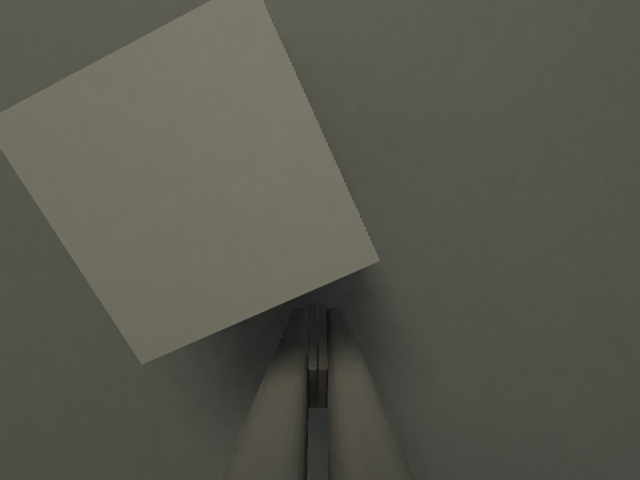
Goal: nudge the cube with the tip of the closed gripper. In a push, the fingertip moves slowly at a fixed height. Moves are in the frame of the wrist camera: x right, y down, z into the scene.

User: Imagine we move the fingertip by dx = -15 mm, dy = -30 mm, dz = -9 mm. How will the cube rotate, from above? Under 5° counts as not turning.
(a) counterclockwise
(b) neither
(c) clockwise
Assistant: b
